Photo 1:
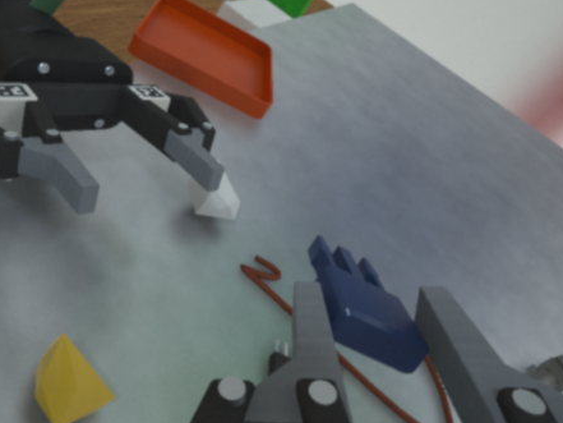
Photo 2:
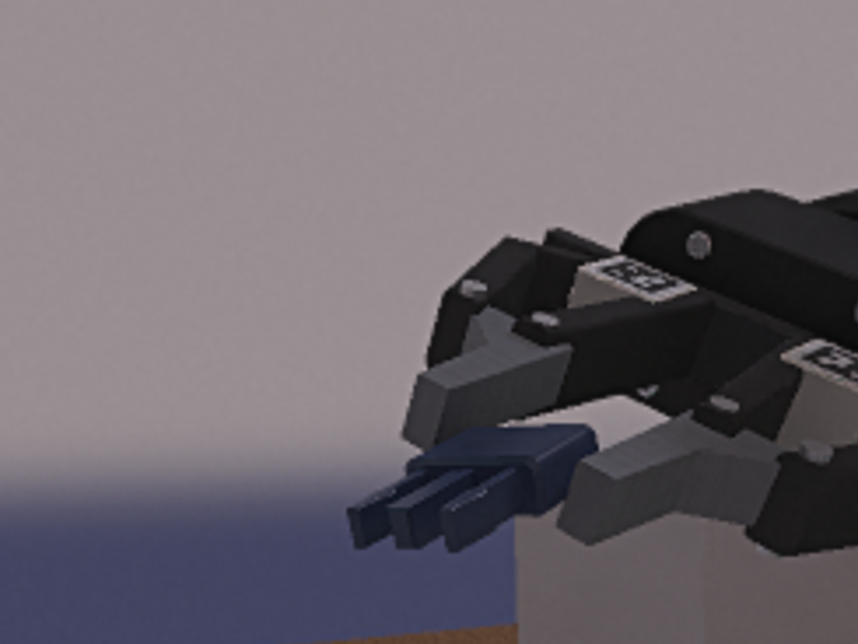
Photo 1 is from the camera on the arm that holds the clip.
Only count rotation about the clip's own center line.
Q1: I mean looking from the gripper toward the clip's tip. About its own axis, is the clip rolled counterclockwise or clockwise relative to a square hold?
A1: clockwise

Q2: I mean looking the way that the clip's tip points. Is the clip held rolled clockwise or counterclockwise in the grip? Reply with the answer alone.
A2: clockwise

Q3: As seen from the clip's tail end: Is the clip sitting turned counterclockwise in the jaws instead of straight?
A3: no

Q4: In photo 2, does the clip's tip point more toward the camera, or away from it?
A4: toward

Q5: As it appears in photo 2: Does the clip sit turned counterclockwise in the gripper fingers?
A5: yes
